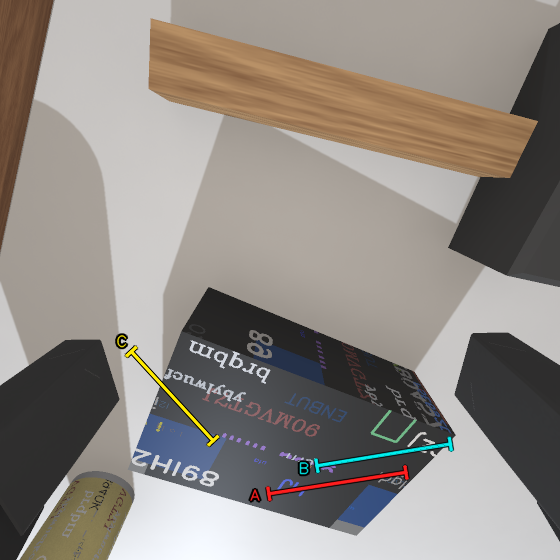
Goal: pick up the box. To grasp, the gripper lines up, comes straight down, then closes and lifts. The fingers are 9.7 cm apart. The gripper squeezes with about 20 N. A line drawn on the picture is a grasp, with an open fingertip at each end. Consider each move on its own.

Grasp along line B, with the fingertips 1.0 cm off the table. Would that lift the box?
No.

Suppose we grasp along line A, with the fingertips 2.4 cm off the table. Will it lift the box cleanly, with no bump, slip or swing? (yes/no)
no
